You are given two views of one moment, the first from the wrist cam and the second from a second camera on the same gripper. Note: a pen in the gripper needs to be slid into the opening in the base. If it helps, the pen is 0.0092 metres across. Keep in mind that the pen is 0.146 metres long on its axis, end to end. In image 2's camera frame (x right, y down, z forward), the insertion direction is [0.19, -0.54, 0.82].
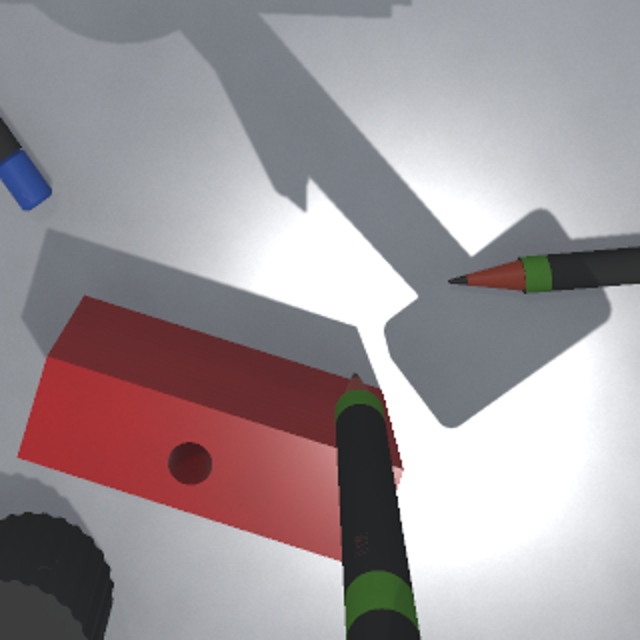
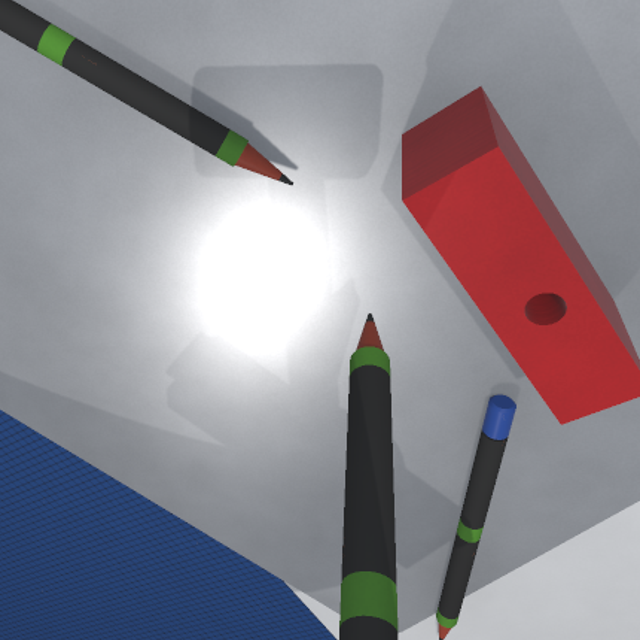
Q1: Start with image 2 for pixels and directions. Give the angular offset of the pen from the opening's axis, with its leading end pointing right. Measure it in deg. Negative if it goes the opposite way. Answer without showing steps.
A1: -1

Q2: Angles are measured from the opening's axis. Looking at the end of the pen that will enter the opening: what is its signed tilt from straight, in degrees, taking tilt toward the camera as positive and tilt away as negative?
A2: 2°

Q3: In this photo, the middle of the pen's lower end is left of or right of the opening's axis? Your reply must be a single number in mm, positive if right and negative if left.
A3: -42
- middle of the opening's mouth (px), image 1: (190, 463)
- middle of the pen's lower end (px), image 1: (355, 374)
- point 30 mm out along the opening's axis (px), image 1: (176, 539)
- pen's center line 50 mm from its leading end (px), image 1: (368, 499)
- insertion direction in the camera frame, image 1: [0.05, -0.10, 0.99]
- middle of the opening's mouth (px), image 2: (545, 309)
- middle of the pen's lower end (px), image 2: (370, 314)
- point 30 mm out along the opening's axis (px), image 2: (567, 387)
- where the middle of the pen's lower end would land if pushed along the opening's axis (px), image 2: (371, 293)
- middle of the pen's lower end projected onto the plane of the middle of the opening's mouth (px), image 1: (351, 357)
